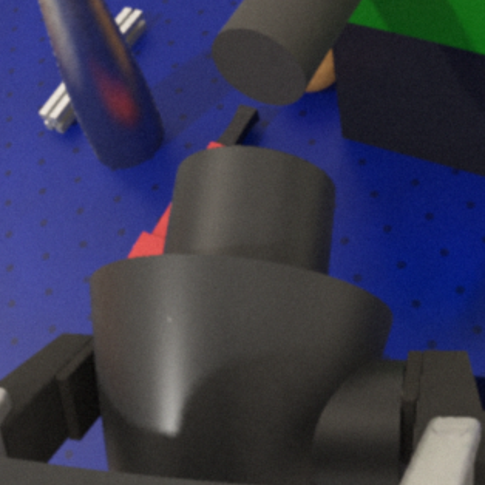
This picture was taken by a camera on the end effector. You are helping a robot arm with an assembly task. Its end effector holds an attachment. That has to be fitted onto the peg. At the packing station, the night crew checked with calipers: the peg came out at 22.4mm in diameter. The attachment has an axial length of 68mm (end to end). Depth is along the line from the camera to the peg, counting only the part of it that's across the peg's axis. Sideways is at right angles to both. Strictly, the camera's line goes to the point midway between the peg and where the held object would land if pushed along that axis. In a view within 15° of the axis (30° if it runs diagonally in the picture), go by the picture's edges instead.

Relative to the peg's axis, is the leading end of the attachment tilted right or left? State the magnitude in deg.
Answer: Left, 19°
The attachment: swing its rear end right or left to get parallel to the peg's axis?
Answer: Left
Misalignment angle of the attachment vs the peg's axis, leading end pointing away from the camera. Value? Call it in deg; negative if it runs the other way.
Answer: -1
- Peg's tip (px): (257, 68)
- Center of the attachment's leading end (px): (256, 184)
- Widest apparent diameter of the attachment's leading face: 160 px
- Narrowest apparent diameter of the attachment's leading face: 69 px
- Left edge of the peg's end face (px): (213, 41)
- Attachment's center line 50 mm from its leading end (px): (226, 457)
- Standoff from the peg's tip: 27.4 mm
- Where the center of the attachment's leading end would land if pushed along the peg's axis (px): (315, 81)
